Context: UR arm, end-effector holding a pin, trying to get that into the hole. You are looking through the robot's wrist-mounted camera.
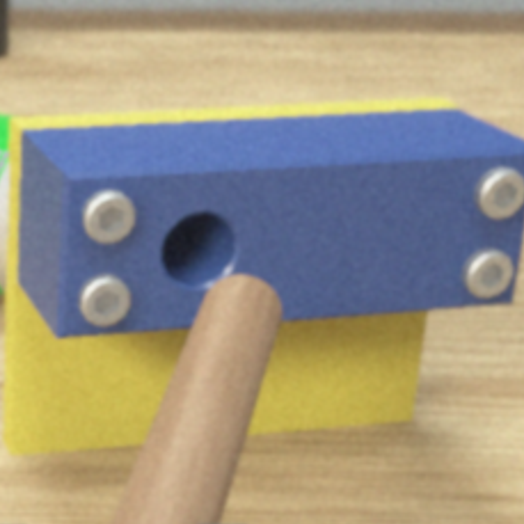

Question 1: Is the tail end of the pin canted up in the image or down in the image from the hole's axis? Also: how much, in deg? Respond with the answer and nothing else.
4 degrees down

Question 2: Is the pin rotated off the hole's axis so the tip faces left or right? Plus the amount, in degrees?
30 degrees right

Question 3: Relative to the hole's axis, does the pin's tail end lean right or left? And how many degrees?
30 degrees left

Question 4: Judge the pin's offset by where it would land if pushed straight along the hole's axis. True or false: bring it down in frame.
True

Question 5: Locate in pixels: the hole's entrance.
[200, 251]

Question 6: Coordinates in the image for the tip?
[242, 310]

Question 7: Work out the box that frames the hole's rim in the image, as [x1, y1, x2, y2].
[163, 214, 236, 286]

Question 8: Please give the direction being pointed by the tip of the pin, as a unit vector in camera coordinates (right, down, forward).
[0.34, -0.43, 0.84]

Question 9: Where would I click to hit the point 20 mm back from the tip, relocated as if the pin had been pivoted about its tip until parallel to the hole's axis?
[323, 388]

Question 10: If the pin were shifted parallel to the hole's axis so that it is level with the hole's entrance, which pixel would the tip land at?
[167, 239]
